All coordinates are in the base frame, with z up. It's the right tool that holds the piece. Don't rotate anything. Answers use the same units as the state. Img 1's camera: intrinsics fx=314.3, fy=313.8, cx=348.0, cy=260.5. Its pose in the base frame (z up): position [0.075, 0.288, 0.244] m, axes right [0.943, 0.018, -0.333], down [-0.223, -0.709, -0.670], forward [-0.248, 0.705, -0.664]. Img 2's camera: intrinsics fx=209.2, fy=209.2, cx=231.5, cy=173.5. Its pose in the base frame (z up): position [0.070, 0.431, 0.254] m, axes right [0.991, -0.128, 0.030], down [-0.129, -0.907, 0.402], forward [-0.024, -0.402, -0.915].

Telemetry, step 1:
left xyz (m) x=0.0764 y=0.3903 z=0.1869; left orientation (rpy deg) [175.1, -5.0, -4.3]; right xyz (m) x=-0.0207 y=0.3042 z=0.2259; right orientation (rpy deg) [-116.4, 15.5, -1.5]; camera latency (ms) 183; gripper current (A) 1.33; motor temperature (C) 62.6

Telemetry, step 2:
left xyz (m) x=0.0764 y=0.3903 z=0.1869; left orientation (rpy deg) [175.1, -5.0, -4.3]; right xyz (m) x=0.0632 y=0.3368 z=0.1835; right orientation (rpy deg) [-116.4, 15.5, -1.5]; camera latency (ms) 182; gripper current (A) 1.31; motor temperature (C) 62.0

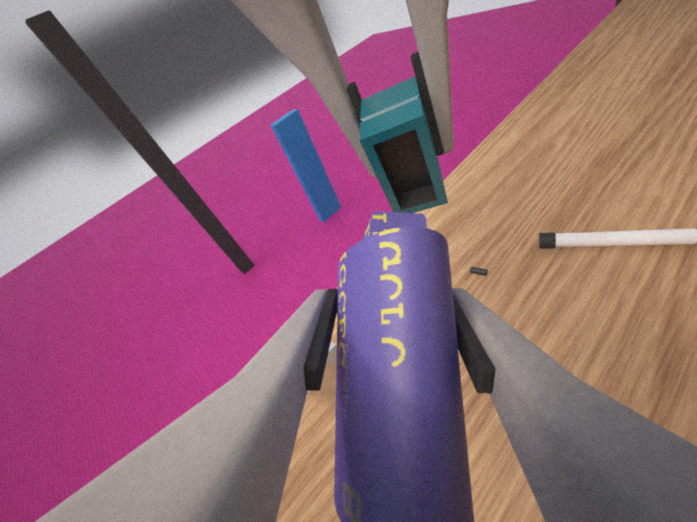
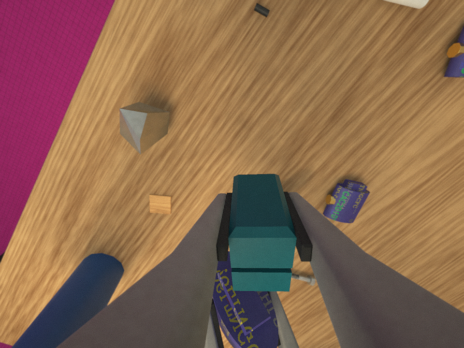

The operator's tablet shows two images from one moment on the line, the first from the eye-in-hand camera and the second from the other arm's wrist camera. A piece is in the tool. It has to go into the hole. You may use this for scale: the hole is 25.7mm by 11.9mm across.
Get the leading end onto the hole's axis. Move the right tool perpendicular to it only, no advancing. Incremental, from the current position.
x=0.0066 y=-0.0002 z=-0.0019
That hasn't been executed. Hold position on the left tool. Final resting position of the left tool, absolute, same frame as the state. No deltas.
x=0.0764 y=0.3903 z=0.1869
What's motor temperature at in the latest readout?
62.0 C
